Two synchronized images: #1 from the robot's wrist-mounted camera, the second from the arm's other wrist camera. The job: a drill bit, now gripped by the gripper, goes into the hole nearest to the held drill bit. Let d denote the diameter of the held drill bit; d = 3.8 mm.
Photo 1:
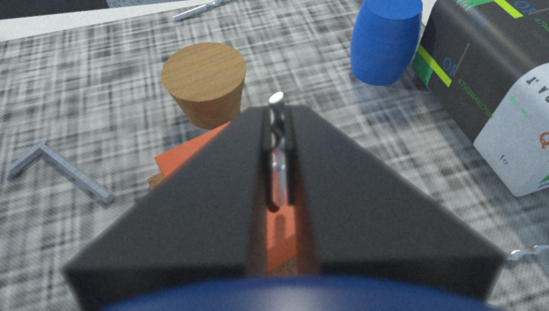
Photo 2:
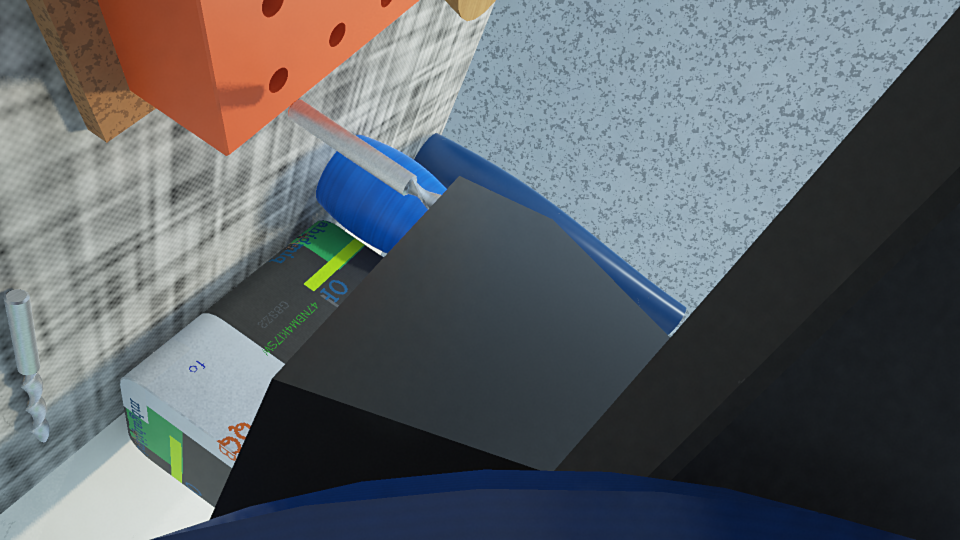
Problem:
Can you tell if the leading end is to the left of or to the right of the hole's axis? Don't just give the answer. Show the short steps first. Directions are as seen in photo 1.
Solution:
Leading end at [280, 202], hole at [273, 207]
Gap along the axis ≈ 4.5 mm
Pushed straight in, it lands at [280, 208]
Its miss has a component of 6.8 px right
Scale that way ≈ 2.75 px/mm
Offset = 6.8 / 2.75 = 2.5 mm
Answer: Right
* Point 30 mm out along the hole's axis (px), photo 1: [270, 160]
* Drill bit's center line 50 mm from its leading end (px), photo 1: [276, 106]
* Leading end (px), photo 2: [294, 108]
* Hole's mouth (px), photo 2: [278, 80]
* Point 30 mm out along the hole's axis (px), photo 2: [426, 178]
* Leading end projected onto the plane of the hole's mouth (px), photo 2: [272, 93]
